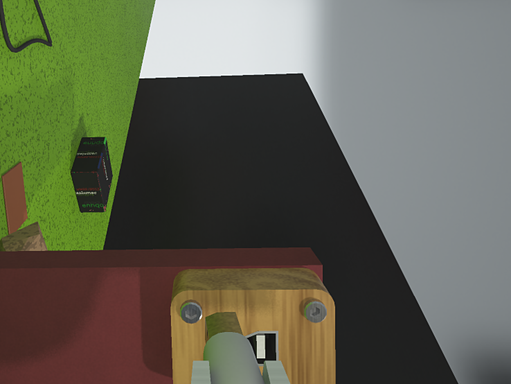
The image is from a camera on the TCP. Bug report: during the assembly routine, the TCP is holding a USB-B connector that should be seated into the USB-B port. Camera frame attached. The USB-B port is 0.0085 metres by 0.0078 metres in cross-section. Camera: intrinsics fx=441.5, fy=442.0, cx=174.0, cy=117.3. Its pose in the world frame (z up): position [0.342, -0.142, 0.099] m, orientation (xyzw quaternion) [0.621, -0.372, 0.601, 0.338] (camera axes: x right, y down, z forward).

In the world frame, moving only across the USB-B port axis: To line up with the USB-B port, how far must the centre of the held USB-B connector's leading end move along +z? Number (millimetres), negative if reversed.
11.4
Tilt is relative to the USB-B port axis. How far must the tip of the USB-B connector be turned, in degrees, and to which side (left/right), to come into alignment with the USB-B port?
4.3 degrees, right
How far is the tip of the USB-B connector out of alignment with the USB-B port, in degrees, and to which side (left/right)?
4.3 degrees, left
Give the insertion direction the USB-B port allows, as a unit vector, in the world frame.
[0.56, -0.83, 0.00]
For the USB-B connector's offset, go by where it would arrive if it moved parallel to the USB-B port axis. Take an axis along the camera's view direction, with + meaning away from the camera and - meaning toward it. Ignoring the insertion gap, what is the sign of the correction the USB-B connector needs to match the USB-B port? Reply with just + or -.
+
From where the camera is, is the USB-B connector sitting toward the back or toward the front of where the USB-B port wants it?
front
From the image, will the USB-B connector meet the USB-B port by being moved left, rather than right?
No
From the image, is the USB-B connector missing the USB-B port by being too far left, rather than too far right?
Yes
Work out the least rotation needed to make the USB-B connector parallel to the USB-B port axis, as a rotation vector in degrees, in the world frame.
[-4, -2, 0]
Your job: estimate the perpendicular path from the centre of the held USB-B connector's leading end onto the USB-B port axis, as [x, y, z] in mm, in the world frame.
[-10.6, -7.1, 11.4]
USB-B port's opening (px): [261, 348]
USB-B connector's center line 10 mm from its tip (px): [226, 352]
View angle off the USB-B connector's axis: 30.0°
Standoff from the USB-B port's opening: 12.2 mm
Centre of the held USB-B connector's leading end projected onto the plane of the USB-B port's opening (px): [217, 302]
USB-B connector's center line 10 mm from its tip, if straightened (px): [222, 352]
